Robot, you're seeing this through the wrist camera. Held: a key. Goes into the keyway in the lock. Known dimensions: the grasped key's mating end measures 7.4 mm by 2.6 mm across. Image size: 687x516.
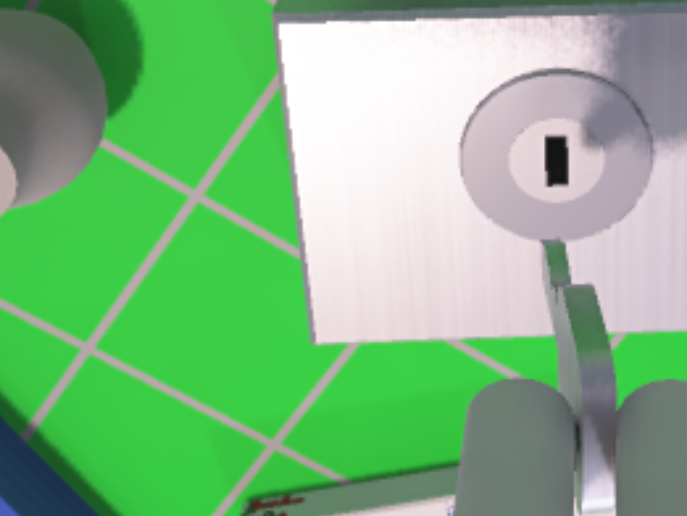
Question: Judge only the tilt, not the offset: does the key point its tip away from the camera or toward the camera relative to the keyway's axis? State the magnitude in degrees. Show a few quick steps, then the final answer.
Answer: If it were straight, the key would be seen about 32° from end-on
It's seen about 32° from end-on
Its tail end leans 32 - 32 = 0°
Final answer: 0 degrees
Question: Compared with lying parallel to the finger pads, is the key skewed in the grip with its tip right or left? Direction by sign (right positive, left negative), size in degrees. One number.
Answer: -9
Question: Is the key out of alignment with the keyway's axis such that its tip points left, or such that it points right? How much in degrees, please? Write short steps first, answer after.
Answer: Tip at x=550, y=246
30 mm back along its center line: x=583, y=386
If it were straight, that would be at x=556, y=390
The difference has a component of 26.9 px right
At about 9.12 px/mm, that's 26.9 / 9.12 = 2.9 mm
Its tail end leans asin(2.9 / 30) = 6° that way, so its tip points left
Final answer: left, 6 degrees
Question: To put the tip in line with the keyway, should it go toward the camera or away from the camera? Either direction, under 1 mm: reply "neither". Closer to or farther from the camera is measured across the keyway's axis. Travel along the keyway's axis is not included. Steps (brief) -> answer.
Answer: Tip at x=550, y=246, keyway at x=556, y=160
Gap along the axis ≈ 22.1 mm
Pushed straight in, it lands at x=546, y=164
Its miss has a component of 3.0 px away from the camera
Scale that way ≈ 6.24 px/mm
Offset = 3.0 / 6.24 = 0.5 mm
Final answer: neither
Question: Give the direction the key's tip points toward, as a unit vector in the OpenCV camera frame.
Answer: [-0.14, -0.44, 0.89]
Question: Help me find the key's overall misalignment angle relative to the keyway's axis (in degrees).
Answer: 6 degrees
